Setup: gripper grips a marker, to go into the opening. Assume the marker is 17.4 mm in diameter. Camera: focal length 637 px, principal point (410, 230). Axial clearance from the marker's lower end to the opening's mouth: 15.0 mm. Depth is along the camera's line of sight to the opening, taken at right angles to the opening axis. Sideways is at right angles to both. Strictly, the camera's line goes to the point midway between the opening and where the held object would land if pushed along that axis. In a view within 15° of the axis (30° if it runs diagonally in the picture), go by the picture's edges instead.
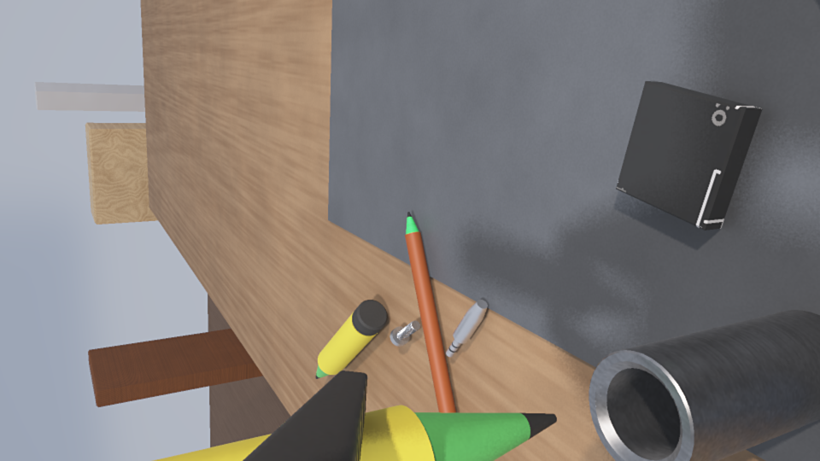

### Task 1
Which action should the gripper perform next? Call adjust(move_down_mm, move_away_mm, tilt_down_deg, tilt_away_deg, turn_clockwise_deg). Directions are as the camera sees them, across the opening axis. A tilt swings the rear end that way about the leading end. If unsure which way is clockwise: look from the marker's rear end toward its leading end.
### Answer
adjust(3.9, -5.5, 1, 0, 0)
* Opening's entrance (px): (635, 415)
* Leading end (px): (553, 418)
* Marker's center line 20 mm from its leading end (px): (468, 441)
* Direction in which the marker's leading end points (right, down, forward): [0.87, -0.06, 0.49]
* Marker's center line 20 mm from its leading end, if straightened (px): (468, 443)
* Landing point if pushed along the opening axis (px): (609, 401)
